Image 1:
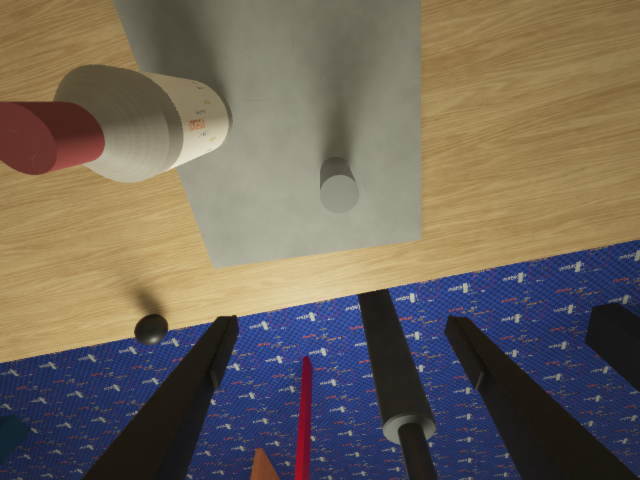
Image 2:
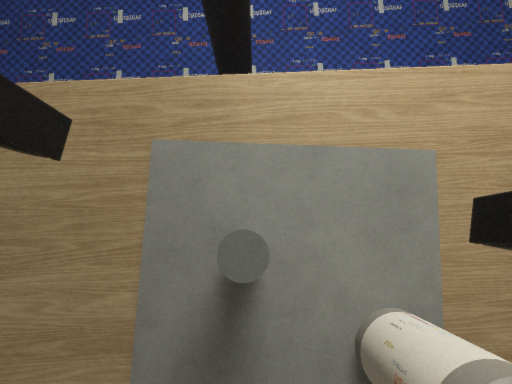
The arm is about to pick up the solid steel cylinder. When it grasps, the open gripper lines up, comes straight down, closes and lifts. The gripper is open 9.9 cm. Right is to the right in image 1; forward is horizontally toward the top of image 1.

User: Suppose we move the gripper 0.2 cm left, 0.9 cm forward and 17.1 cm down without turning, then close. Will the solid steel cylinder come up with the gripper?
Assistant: No.

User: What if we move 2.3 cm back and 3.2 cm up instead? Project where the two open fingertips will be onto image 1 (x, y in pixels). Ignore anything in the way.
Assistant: (225, 420) and (465, 421)

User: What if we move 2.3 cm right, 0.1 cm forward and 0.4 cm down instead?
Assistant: (287, 316) and (490, 317)

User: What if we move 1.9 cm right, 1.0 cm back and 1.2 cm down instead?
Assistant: (281, 321) and (468, 322)

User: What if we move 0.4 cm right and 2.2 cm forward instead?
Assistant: (241, 285) and (464, 286)
